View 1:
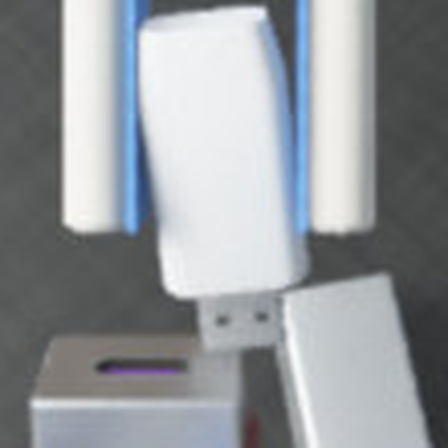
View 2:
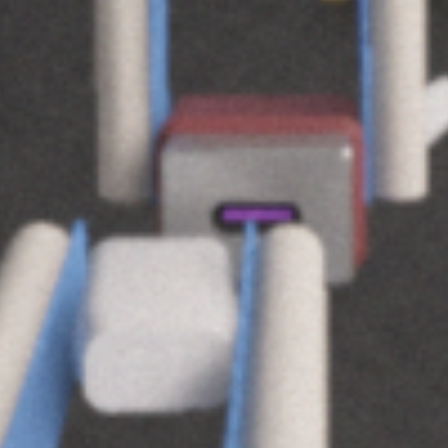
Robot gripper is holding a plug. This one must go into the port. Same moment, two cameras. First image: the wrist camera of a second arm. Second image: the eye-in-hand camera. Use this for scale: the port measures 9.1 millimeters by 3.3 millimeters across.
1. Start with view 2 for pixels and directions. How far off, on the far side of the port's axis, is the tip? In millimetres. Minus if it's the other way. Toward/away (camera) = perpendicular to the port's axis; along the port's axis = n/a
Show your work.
View 2: tip at (157, 256), port at (256, 217)
View 1: tip at (246, 343), port at (142, 366)
Let g be the gap along the axis, d the offset away from view 2's camera, and s the offset to the right in view 2
s ≈ -8.3 mm
In view 2 it looks 5.2 mm out along the axis: 0.25 g + 0.96 d + 0.11 s = 5.2
In view 1 it looks 1.6 mm out along the axis: 0.88 g + 0.43 d + 0.19 s = 1.6
Solving: g = 0.6 mm, d = 6.2 mm
=> +6.2
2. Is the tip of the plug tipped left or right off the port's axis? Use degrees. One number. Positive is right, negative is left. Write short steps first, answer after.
Tip at (157, 256)
30 mm back along its center line: (158, 359)
If it were straight, that would be at (115, 365)
The difference has a component of 40.1 px right
At about 12.93 px/mm, that's 40.1 / 12.93 = 3.1 mm
Its rear end leans asin(3.1 / 30) = 6° that way, so its tip points left
=> -6
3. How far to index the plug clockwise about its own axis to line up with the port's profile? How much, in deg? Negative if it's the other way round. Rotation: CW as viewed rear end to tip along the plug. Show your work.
Across its tip, its midline runs from (116, 257) to (199, 255)
Matched to the port, that would run from (116, 257) to (199, 254)
So it's rolled about 1° clockwise
=> -1
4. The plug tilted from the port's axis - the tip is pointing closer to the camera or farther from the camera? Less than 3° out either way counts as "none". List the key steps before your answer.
Tip at (157, 256)
30 mm back along its center line: (158, 359)
If it were straight, that would be at (115, 365)
The difference has a component of 16.7 px closer to the camera
At about 13.15 px/mm, that's 16.7 / 13.15 = 1.3 mm
Its rear end leans asin(1.3 / 30) = 2° that way, so its tip points farther from the camera
=> none
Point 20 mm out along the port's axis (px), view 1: (135, 165)
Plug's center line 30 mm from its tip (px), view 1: (206, 44)
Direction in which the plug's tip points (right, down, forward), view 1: [0.11, 0.95, 0.28]
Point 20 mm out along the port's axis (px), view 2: (246, 277)
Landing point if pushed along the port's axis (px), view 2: (158, 254)
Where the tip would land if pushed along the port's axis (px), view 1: (246, 348)
